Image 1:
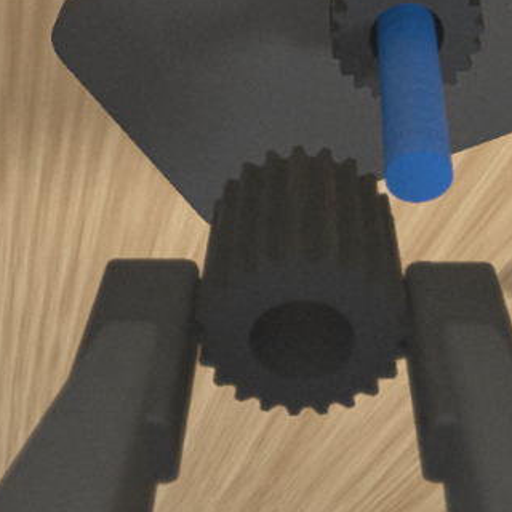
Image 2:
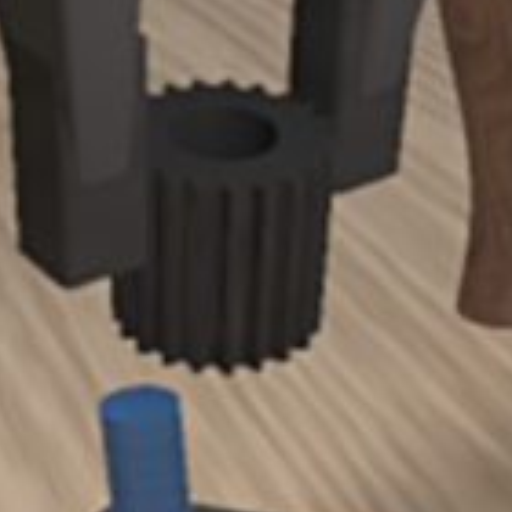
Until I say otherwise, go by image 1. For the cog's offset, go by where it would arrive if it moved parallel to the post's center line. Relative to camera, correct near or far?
Near
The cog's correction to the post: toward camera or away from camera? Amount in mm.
Toward camera, 4.6 mm.
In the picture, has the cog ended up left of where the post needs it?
Yes
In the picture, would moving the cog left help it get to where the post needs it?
No
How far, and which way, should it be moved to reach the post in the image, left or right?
15.8 mm right
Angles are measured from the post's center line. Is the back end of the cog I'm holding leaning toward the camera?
Yes.
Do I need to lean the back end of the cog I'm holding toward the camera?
No.
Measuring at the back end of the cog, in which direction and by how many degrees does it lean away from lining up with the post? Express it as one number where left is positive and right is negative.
-2°
